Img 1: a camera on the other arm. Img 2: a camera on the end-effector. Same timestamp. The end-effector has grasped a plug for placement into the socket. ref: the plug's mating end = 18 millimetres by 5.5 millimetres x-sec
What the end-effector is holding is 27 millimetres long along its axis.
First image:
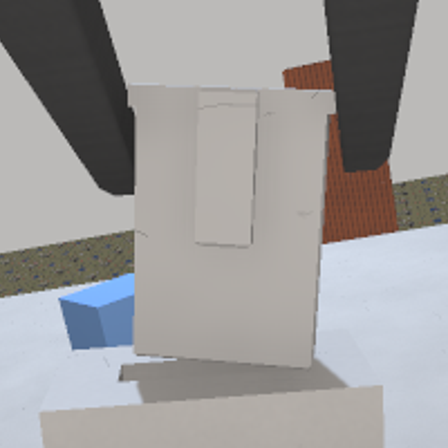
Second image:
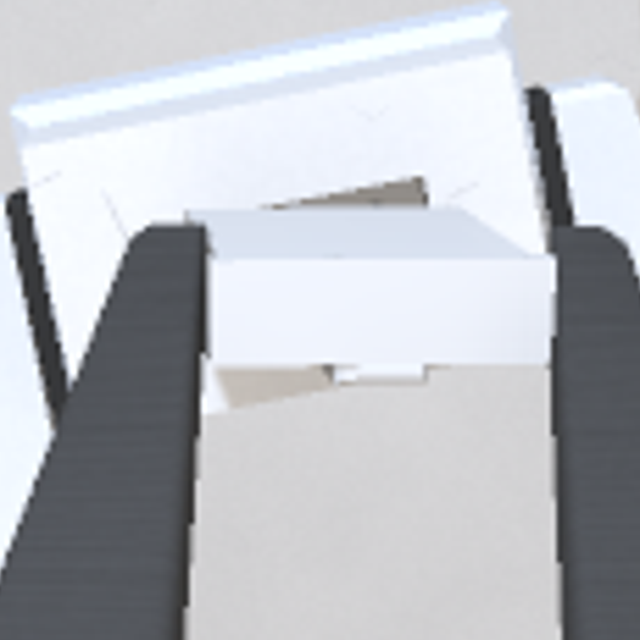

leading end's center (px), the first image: (225, 355)
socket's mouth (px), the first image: (208, 366)
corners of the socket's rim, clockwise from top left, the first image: (121, 364), (293, 351), (300, 368), (117, 382)
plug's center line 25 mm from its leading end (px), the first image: (234, 105)
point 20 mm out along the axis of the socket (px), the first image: (193, 171)
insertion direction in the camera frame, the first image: [0.08, 0.96, 0.27]
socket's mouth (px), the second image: (293, 246)
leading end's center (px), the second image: (322, 249)
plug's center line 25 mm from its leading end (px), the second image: (379, 307)
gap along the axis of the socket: 1 mm
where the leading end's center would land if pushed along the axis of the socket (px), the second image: (322, 246)
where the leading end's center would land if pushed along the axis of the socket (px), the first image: (225, 365)
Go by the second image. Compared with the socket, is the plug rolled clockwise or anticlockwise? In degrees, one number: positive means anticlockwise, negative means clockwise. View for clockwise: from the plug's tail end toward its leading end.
-12
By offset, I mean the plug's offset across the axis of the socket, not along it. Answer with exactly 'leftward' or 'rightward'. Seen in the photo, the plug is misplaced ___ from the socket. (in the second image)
rightward
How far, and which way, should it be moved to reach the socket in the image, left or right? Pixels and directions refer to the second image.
2 mm left
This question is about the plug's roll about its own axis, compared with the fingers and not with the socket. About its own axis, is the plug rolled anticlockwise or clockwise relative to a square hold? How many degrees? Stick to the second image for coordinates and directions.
0 degrees
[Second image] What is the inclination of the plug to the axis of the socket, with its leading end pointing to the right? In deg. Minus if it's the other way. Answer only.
-6
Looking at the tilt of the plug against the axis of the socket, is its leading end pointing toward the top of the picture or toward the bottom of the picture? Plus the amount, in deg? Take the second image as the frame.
down, 1 degree
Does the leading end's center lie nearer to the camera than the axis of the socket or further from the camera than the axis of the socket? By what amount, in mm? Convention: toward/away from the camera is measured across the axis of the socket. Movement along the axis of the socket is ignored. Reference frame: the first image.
0 mm
